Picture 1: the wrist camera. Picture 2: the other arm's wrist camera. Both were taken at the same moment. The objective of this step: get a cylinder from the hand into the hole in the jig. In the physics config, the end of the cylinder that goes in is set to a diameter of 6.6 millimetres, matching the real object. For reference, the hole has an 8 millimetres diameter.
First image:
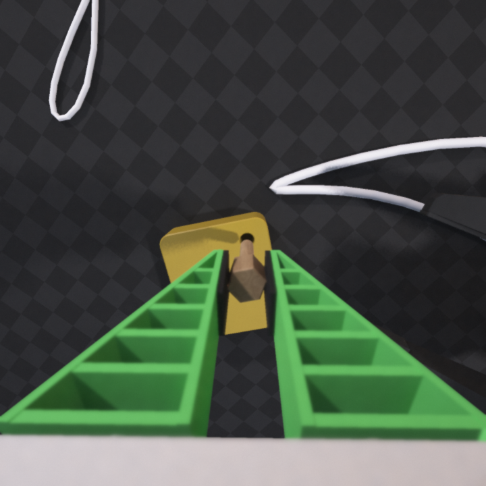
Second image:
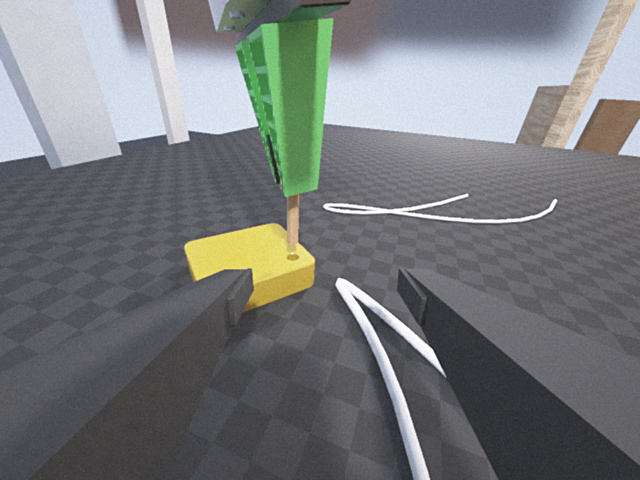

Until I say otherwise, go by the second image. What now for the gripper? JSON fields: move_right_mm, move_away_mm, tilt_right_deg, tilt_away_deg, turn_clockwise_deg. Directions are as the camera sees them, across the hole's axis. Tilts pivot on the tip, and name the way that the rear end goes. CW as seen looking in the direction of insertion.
{"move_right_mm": 0.0, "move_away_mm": 0.0, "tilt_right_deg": 0, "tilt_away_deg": 0, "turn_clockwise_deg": 0}
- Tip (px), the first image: [246, 245]
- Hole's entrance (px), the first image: [247, 240]
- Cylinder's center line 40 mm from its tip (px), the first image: [246, 275]
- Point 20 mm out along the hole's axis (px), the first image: [246, 251]
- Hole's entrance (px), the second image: [292, 256]
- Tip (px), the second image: [292, 242]
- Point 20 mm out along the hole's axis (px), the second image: [292, 228]
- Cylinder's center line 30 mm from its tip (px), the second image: [292, 196]
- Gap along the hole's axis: 10.7 mm
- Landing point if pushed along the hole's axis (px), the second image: [292, 256]
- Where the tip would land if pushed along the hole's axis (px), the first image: [247, 240]
